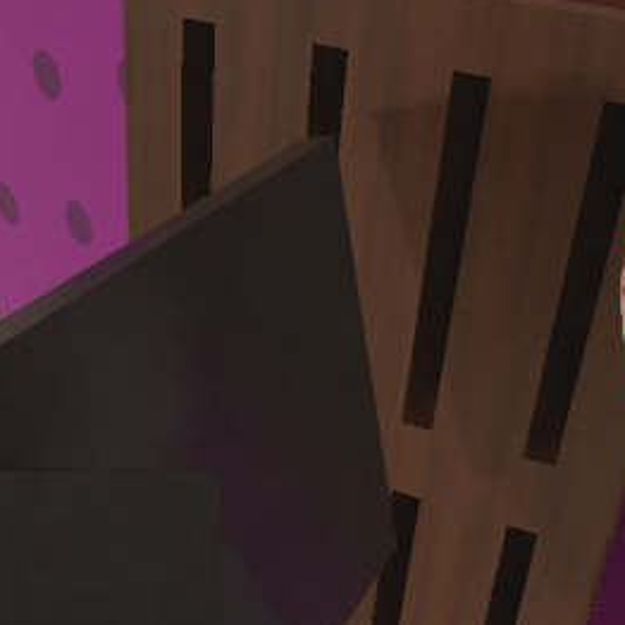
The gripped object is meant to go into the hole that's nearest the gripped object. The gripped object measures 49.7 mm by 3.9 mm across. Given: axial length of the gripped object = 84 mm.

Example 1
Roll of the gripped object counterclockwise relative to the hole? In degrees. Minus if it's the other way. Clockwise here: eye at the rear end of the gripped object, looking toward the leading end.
19

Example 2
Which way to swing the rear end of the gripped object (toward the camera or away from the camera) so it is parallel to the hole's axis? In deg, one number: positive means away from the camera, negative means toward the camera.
11

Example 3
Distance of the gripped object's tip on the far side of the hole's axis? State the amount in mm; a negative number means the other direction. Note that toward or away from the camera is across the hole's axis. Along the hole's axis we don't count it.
3.7

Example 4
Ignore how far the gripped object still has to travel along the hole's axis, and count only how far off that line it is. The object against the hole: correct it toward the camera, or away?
toward the camera

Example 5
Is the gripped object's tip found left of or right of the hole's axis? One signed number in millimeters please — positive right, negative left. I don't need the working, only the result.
-3.7

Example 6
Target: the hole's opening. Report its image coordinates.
(441, 268)

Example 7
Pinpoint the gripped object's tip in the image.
(352, 352)

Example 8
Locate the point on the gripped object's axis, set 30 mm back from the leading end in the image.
(249, 459)

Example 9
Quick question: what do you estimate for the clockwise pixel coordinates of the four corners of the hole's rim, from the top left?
(453, 70), (491, 77), (432, 431), (401, 422)

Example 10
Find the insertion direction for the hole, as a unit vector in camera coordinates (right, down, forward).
[0.44, -0.59, 0.68]

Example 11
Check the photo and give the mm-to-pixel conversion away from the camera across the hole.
7.0

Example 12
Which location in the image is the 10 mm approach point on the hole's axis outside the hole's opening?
(416, 310)

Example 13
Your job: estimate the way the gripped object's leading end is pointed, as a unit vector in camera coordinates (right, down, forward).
[0.44, -0.40, 0.80]

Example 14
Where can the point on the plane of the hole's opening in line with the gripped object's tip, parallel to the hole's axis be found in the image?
(402, 274)

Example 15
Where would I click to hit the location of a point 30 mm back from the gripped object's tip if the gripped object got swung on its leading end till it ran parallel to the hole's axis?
(249, 514)

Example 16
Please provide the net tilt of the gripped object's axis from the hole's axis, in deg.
12°
